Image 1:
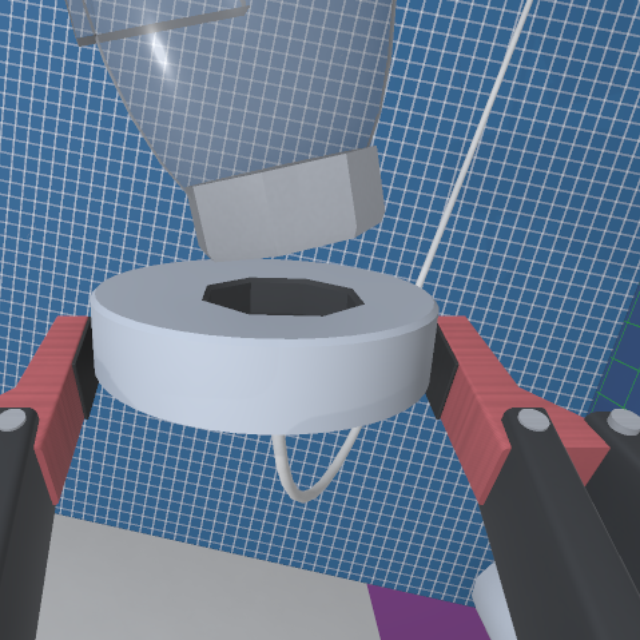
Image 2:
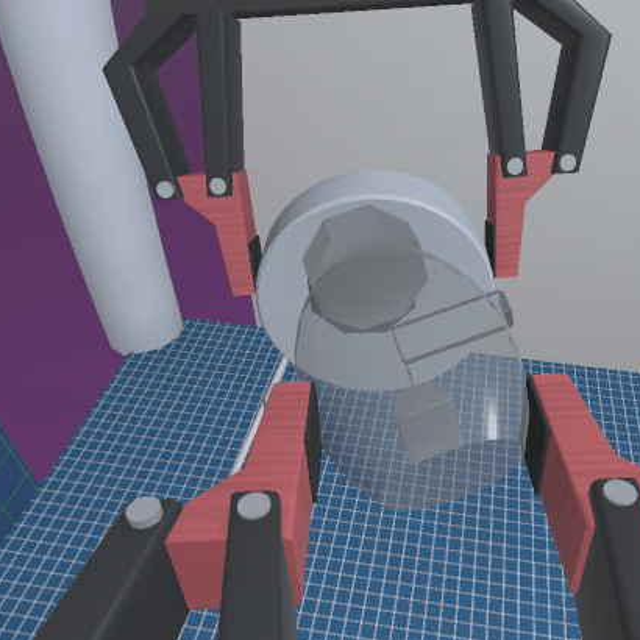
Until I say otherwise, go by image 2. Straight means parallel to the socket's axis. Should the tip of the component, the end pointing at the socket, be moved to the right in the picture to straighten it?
Yes

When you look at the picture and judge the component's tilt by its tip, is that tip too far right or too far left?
The tip is too far left.

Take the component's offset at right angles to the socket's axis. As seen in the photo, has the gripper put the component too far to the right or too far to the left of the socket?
It has put it too far to the left.

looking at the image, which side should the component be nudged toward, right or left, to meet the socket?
right

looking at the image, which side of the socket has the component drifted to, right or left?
left

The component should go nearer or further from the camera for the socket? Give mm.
Further, 20.4 mm.
